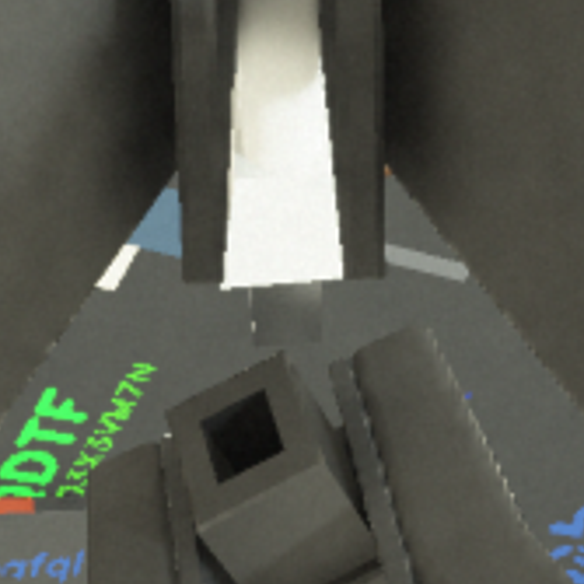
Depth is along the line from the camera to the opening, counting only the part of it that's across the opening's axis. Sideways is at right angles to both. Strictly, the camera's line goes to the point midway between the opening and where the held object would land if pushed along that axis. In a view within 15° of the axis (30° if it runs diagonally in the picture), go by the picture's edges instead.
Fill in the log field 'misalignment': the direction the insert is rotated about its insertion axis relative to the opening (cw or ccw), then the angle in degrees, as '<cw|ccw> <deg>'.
cw 13
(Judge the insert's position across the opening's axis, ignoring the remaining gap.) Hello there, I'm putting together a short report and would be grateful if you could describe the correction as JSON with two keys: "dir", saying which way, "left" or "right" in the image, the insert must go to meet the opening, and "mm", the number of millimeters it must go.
{"dir": "left", "mm": 9.4}
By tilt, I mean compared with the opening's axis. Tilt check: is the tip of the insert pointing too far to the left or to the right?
left
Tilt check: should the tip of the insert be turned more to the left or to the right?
right
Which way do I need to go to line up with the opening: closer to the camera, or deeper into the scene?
Closer to the camera.
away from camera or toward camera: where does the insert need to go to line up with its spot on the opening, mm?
toward camera, 2.2 mm
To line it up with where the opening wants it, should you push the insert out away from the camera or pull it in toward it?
Pull in
